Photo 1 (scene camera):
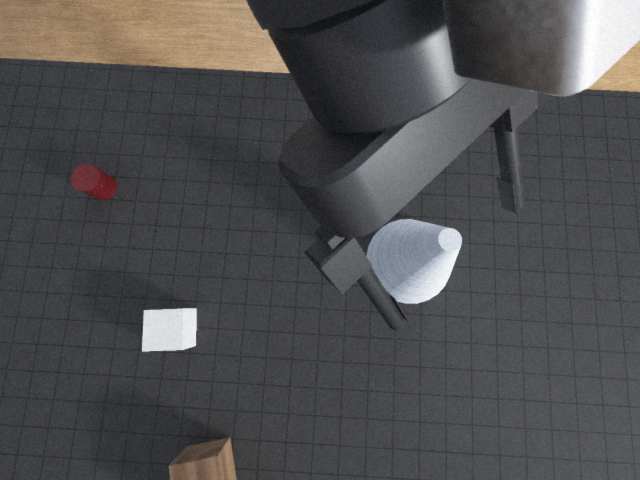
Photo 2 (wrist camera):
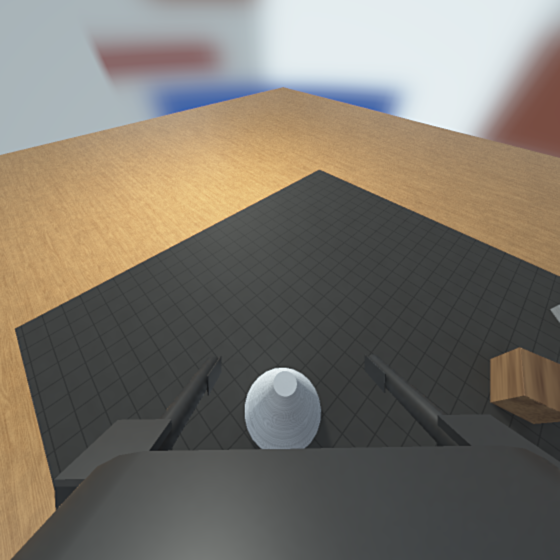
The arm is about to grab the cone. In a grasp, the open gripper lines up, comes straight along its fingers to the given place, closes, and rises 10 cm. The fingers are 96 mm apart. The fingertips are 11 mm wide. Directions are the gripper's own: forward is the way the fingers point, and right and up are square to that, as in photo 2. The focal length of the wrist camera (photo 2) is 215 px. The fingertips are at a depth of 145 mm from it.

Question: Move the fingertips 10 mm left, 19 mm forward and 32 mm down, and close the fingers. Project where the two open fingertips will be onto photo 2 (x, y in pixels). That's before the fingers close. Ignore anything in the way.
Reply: (215, 393) and (340, 392)

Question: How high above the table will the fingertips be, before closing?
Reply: 69 mm

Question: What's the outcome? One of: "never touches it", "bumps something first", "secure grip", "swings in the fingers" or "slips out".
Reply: secure grip
